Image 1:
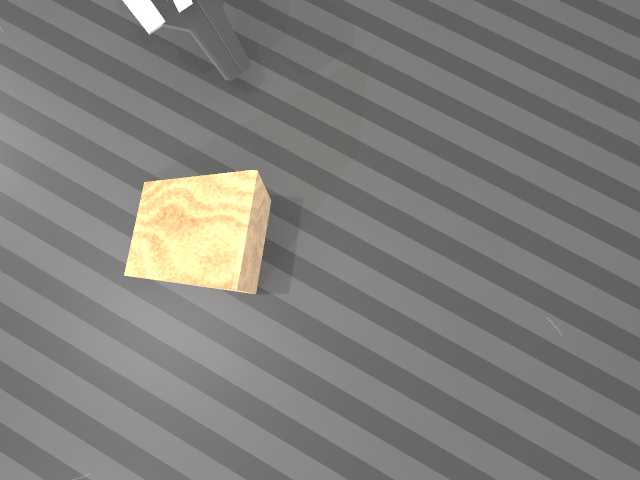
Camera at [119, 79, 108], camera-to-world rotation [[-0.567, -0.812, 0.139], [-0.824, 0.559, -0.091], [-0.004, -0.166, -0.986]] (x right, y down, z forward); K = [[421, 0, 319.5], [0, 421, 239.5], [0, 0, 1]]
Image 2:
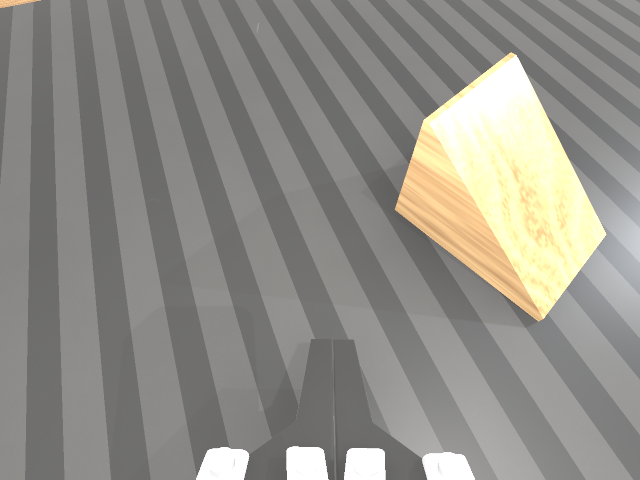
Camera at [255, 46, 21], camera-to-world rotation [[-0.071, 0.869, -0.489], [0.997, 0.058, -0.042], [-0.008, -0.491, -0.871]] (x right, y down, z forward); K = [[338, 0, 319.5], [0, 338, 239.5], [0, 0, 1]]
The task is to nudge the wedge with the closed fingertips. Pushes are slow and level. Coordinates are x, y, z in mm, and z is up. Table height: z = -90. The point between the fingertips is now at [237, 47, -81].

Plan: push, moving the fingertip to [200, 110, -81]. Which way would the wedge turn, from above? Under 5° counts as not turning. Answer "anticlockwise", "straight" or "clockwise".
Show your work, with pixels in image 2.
The push goes from [332, 360] to [525, 259].
In image 2, it goes mostly right.
The center of mass is at [491, 185]. Projected to the push's height, it's at [484, 196].
The push's line passes below the center of mass.
Pushing right, below the center of mass, turns it counterclockwise.
Answer: anticlockwise
